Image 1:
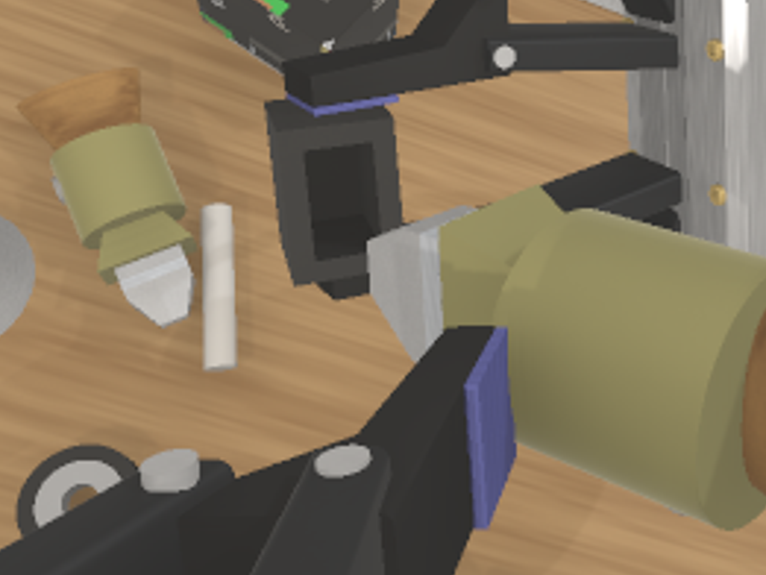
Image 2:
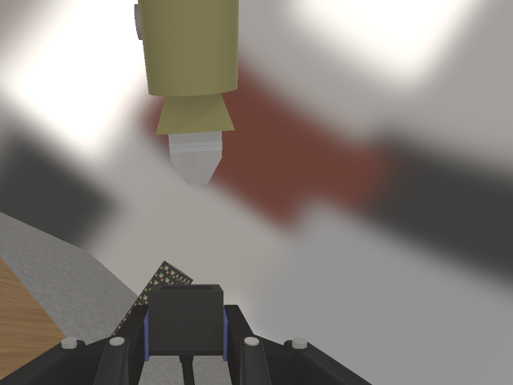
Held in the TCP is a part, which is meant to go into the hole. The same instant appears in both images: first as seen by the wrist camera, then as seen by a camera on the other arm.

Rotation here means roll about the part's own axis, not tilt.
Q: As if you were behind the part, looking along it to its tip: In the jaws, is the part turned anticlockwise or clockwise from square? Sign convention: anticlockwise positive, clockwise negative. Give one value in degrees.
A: -5
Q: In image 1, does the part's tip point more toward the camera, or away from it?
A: away
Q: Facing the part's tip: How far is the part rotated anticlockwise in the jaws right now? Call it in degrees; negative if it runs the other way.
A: 5
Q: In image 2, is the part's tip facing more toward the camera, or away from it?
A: away
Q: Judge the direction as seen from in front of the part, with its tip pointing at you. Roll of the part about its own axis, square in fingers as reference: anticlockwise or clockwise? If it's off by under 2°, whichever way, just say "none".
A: anticlockwise
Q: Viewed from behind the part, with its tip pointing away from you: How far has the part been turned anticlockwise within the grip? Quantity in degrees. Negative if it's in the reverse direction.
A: -5
